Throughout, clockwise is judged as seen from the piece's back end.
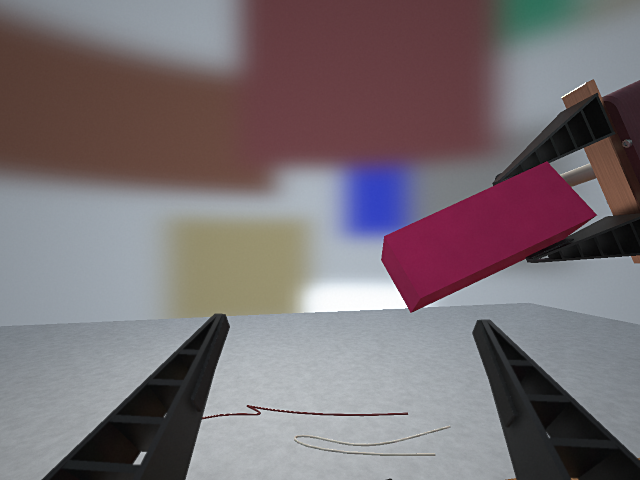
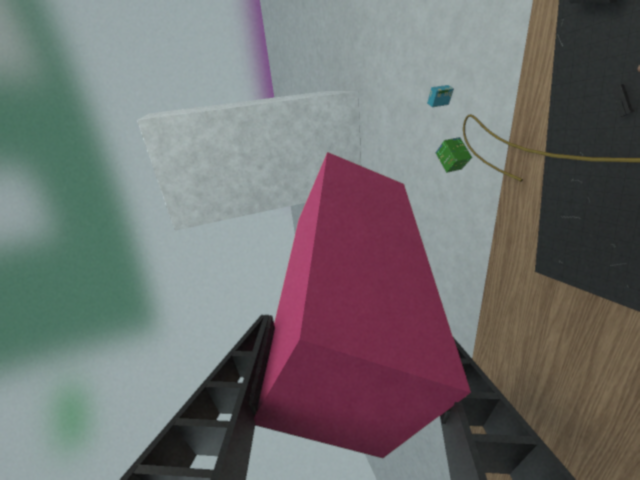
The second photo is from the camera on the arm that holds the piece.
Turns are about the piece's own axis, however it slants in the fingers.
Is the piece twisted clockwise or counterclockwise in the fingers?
clockwise
